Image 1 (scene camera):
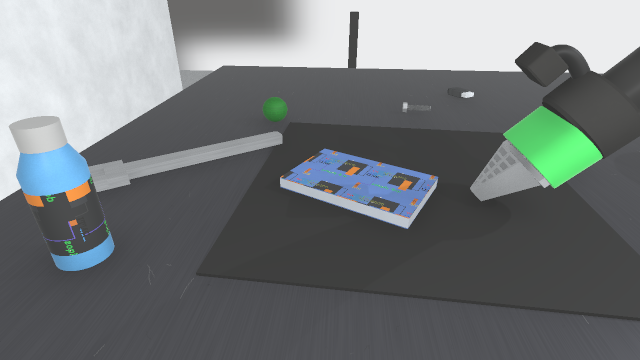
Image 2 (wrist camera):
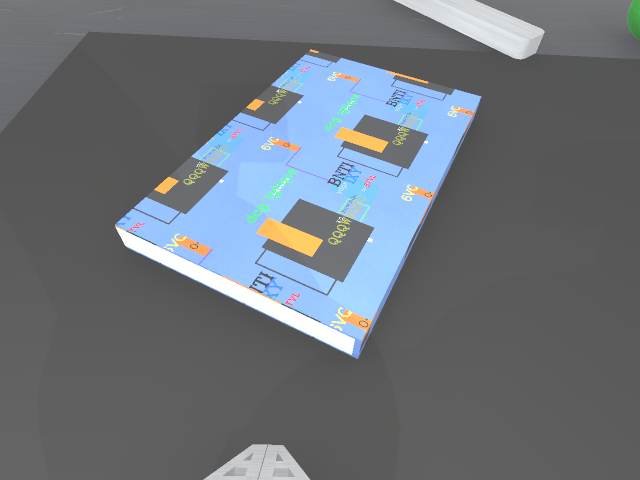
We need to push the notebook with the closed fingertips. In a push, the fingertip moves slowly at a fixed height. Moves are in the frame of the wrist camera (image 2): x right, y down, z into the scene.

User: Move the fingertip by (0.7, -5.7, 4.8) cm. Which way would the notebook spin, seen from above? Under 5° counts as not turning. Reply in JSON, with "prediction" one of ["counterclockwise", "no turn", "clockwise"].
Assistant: {"prediction": "no turn"}

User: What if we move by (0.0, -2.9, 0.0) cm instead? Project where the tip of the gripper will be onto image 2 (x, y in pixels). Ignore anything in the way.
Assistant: (267, 358)
